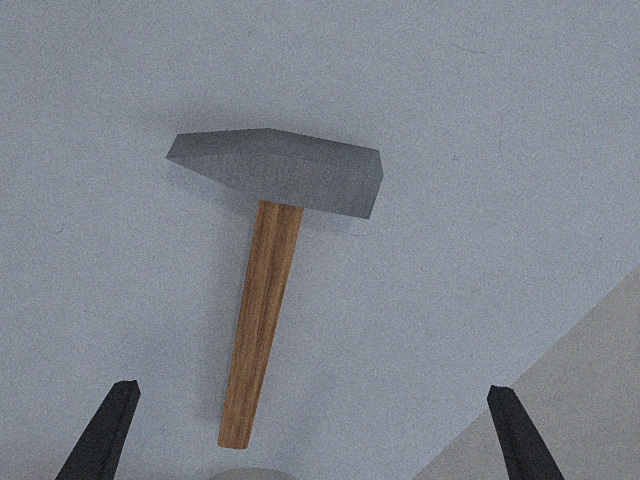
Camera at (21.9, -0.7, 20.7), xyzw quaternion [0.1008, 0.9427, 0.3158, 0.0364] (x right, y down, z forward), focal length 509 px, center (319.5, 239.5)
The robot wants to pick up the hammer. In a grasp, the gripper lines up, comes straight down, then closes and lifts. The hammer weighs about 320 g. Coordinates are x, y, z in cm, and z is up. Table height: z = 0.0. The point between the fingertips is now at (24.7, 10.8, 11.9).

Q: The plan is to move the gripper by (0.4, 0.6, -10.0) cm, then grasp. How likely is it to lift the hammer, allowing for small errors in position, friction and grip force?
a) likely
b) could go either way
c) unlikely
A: c
